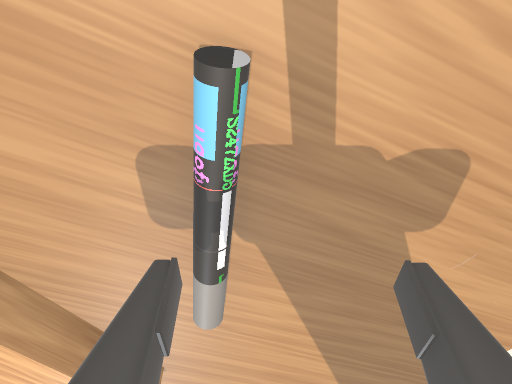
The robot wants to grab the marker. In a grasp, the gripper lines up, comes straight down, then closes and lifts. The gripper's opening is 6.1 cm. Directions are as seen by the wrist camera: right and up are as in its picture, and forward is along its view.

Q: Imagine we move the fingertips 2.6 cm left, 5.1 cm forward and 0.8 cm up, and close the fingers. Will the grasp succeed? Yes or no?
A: Yes

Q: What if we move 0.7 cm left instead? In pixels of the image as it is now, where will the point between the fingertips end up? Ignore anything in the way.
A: [263, 273]

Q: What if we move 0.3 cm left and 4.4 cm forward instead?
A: [271, 246]

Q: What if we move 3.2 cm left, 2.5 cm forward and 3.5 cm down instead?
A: [190, 355]

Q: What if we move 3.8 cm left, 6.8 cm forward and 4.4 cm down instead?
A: [193, 334]

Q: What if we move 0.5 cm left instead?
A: [269, 272]

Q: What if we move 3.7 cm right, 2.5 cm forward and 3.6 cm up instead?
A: [390, 152]

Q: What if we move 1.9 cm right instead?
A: [356, 272]
